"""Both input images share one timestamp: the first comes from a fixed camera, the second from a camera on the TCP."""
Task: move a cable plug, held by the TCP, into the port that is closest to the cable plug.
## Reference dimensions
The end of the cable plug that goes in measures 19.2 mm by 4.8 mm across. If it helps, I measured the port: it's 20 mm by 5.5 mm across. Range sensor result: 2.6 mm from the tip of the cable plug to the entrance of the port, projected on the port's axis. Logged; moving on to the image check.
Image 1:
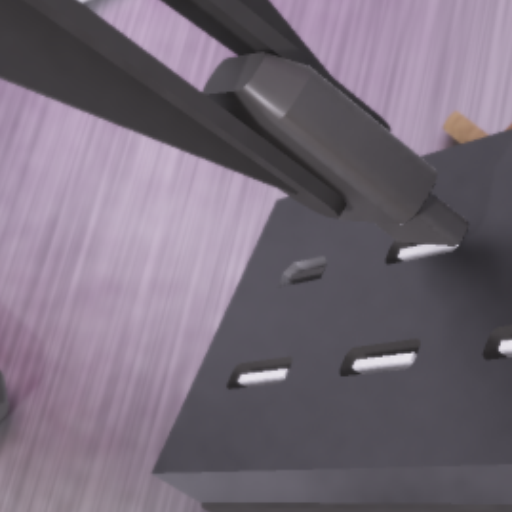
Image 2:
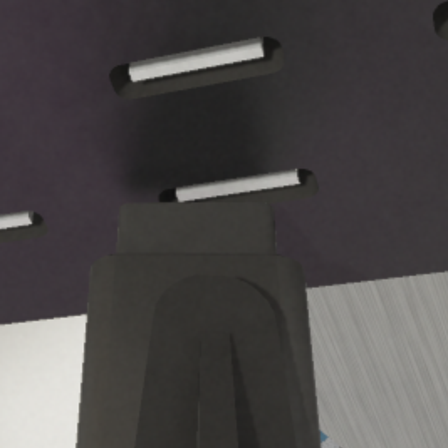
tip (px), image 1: (432, 232)
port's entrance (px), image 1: (424, 244)
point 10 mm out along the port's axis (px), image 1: (380, 211)
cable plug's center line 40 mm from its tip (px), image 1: (247, 85)
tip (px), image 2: (195, 213)
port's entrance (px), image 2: (237, 193)
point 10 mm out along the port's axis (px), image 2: (239, 254)
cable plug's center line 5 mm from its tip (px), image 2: (195, 244)
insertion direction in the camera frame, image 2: [0.12, -0.67, 0.73]
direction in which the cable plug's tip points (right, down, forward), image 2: [0.11, -0.69, 0.72]
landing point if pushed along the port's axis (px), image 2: (195, 198)
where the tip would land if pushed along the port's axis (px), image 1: (444, 240)

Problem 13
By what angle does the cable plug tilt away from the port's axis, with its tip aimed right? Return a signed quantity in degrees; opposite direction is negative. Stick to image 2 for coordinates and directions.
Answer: -0.4

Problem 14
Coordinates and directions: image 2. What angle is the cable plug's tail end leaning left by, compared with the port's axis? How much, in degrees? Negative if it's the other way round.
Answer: -0.4

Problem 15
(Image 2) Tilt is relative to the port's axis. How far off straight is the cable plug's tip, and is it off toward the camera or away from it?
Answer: 1.6°, toward the camera

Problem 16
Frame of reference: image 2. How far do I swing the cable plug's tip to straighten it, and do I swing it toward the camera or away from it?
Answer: 1.6°, away from the camera

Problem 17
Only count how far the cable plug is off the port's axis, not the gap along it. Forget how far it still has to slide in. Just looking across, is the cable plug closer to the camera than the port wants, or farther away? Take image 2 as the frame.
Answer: farther away

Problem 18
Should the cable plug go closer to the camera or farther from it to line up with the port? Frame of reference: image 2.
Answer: Closer

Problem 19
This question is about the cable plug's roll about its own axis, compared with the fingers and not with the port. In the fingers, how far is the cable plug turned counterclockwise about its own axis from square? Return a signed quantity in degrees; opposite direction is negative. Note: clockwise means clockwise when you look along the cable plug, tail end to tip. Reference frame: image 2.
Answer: 4.2

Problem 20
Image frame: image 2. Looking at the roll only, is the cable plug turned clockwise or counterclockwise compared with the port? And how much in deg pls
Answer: clockwise, 12.6 degrees

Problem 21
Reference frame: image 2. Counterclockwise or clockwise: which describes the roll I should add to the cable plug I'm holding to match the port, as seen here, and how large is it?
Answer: Counterclockwise, 12.6°.

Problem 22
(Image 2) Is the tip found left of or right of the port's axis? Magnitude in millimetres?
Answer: left, 5 mm

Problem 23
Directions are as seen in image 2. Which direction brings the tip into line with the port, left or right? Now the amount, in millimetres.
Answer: right, 5 mm
